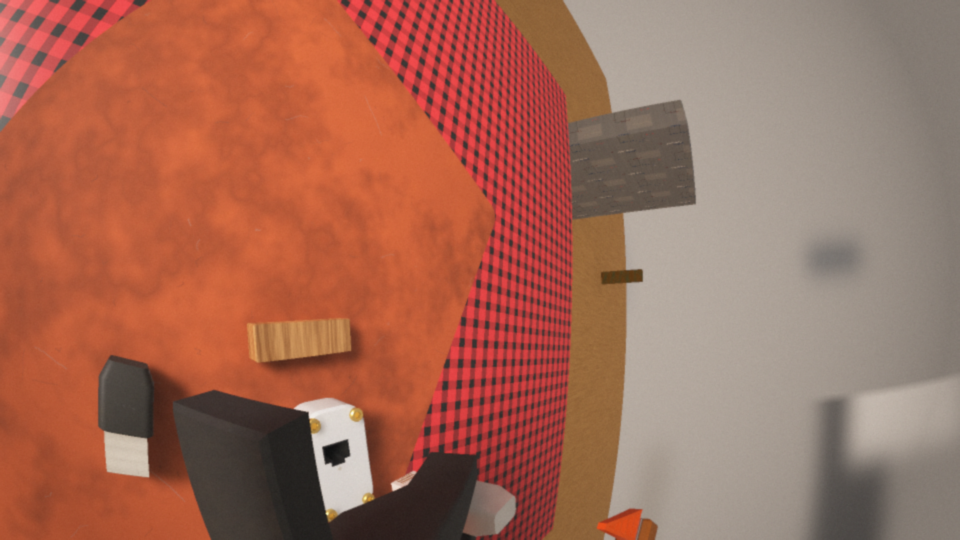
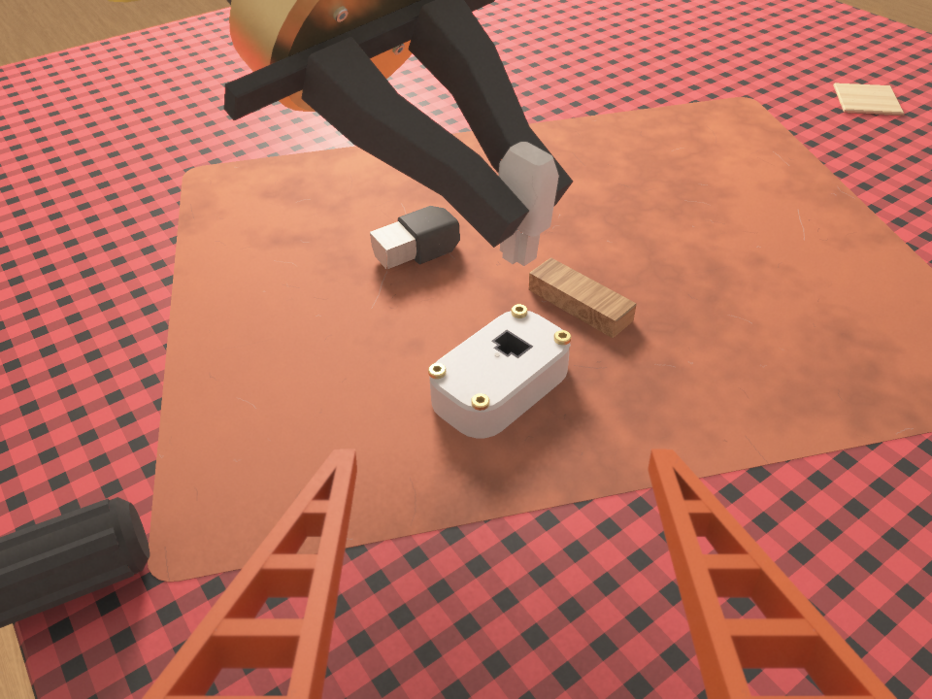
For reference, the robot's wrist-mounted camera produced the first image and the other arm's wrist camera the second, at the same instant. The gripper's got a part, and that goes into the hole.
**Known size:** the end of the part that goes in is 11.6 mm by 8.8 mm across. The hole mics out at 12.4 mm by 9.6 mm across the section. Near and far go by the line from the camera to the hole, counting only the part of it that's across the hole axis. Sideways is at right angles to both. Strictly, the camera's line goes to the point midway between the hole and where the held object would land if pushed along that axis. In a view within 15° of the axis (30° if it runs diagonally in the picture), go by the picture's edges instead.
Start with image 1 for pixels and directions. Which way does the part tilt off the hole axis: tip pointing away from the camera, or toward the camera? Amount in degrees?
toward, 2°

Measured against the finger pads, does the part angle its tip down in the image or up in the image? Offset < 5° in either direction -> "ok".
ok

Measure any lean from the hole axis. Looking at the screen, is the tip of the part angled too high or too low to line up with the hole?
Too low

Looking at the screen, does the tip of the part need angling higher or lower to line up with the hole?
Higher

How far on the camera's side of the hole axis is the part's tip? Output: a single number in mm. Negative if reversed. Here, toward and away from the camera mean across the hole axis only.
0

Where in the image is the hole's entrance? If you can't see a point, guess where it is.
[336, 451]

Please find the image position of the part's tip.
[403, 484]

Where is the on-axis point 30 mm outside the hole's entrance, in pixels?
[378, 474]

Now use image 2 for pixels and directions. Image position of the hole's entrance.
[512, 343]

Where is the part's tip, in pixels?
[517, 255]

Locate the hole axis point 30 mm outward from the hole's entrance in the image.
[513, 284]

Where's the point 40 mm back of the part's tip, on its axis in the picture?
[530, 155]

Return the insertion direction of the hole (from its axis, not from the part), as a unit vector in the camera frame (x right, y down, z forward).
[0.02, 0.71, 0.70]

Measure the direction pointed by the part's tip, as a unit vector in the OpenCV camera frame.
[-0.05, 0.69, 0.72]

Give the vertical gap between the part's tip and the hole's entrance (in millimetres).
43 mm

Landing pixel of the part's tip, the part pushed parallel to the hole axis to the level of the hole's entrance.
[515, 343]

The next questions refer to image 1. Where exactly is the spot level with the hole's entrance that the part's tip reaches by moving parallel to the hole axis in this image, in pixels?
[337, 449]

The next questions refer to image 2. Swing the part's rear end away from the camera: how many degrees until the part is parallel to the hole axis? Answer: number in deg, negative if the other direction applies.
1
